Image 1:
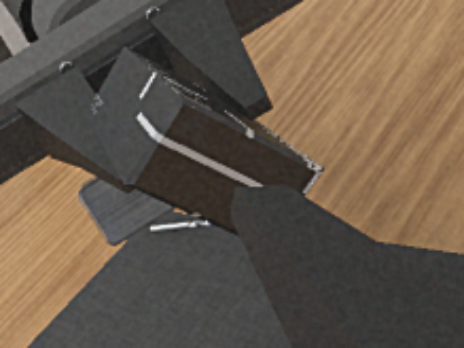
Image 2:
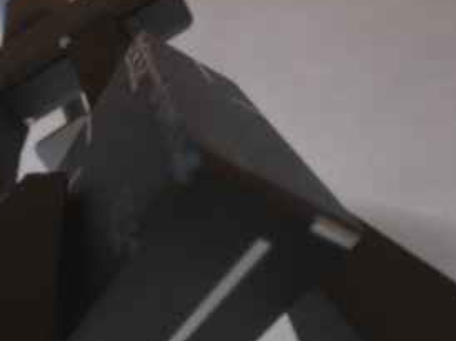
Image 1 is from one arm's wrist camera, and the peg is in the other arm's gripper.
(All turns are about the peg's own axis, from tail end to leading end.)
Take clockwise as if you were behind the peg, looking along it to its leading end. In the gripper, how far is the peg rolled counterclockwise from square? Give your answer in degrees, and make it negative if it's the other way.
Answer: -31

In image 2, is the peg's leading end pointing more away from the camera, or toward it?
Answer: away

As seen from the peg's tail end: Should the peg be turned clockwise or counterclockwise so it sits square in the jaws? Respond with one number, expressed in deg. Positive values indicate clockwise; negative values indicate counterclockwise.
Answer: -31

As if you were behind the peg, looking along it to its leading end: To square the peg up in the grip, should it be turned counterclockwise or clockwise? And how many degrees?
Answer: 31° counterclockwise

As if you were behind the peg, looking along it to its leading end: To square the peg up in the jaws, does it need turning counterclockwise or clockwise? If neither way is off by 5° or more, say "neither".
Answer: counterclockwise
